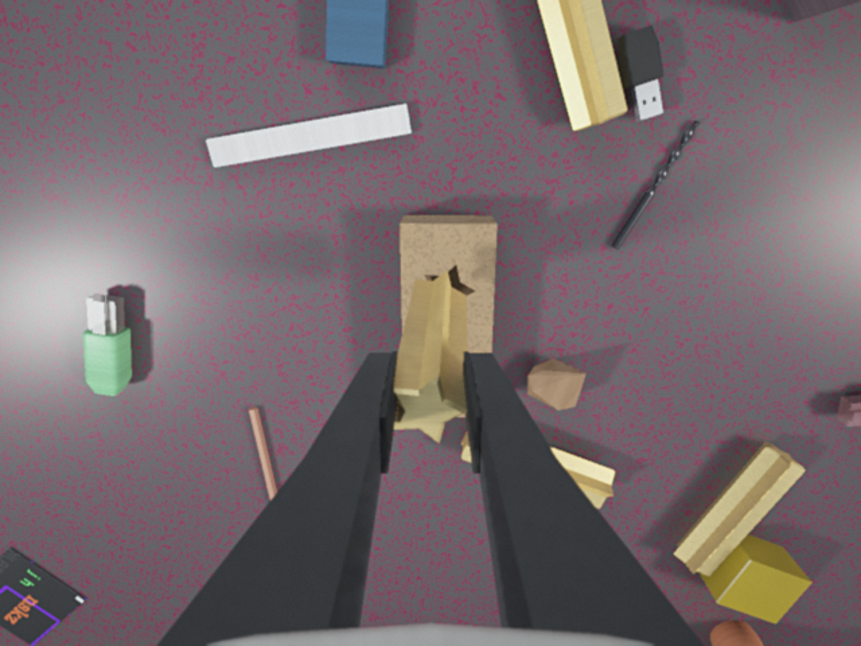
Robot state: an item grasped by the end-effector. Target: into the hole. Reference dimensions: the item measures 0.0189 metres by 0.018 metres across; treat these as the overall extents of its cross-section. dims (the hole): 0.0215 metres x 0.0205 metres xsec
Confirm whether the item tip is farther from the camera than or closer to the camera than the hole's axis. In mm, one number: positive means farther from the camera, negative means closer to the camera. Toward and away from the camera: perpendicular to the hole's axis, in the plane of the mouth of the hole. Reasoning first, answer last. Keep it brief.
Tip at (438, 294), hole at (447, 290)
Gap along the axis ≈ 18.0 mm
Pushed straight in, it lands at (438, 280)
Its miss has a component of 10.3 px closer to the camera
Scale that way ≈ 2.48 px/mm
Offset = 10.3 / 2.48 = 4.2 mm
Answer: -4.2
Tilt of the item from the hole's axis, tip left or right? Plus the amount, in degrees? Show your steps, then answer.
Tip at (438, 294)
50 mm back along its center line: (430, 364)
If it were straight, that would be at (437, 349)
The difference has a component of 7.2 px left
At about 3.77 px/mm, that's 7.2 / 3.77 = 1.9 mm
Its back end leans asin(1.9 / 50) = 2° that way, so its tip points right
Answer: 2° right
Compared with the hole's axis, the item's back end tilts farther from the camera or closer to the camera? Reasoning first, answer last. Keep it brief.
Tip at (438, 294)
50 mm back along its center line: (430, 364)
If it were straight, that would be at (437, 349)
The difference has a component of 15.7 px farther from the camera
At about 3.46 px/mm, that's 15.7 / 3.46 = 4.5 mm
Its back end leans asin(4.5 / 50) = 5° that way, so its tip points closer to the camera
Answer: Farther
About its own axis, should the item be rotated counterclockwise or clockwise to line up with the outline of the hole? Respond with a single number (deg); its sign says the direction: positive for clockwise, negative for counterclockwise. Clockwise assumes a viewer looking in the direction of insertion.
0
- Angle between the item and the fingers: 8°
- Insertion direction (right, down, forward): [0.02, -0.34, 0.94]
